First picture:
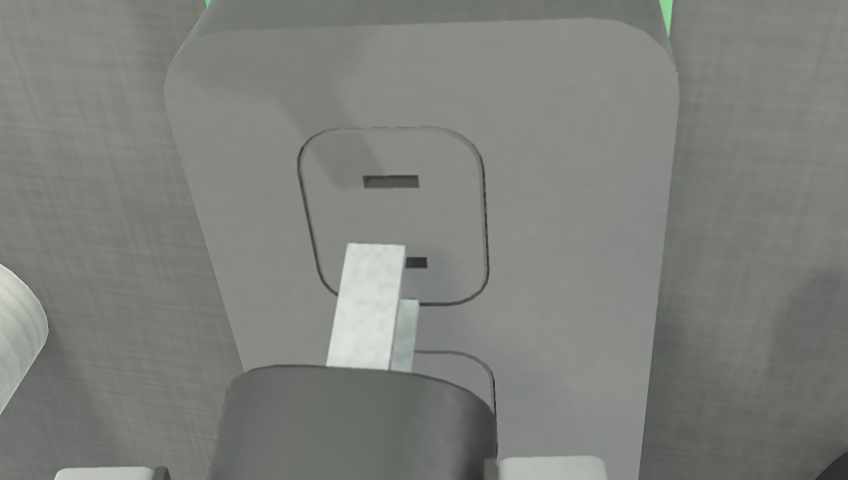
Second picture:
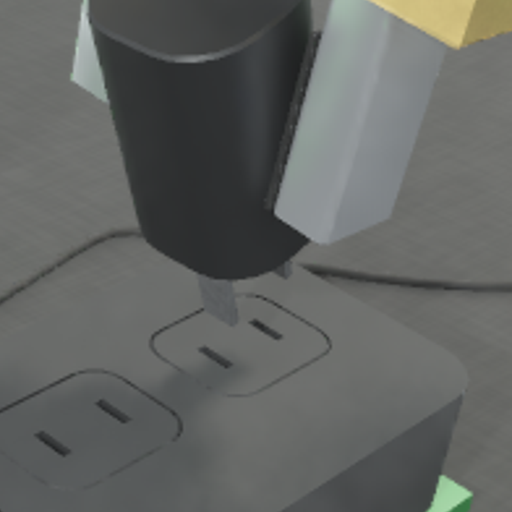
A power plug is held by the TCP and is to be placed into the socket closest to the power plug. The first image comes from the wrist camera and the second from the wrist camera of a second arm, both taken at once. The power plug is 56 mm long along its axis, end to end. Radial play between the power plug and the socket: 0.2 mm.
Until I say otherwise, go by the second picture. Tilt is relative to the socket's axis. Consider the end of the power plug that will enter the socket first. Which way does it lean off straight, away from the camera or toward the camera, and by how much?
Away from the camera, 14°
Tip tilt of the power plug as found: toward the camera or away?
As found, the tip is tilted 14° away from the camera.
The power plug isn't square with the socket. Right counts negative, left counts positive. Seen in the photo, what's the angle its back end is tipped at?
14°
